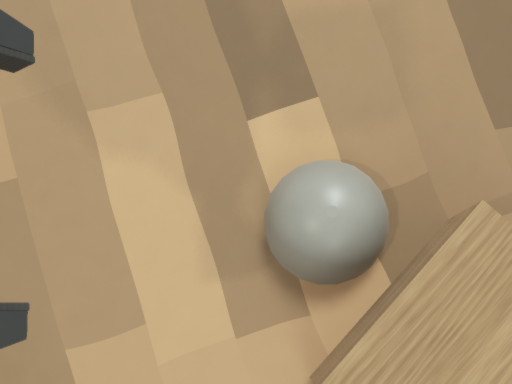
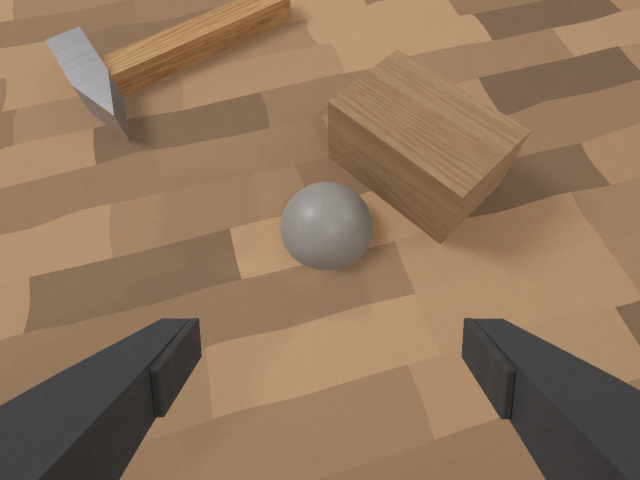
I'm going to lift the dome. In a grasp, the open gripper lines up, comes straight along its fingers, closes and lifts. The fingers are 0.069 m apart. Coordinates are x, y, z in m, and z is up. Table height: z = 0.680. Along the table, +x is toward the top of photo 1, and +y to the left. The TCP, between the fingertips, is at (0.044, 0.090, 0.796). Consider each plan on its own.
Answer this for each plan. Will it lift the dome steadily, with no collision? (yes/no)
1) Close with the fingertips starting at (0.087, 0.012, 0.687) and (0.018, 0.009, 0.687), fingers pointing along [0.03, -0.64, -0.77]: no
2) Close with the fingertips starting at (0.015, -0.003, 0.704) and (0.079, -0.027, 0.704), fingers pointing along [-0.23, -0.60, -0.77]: no
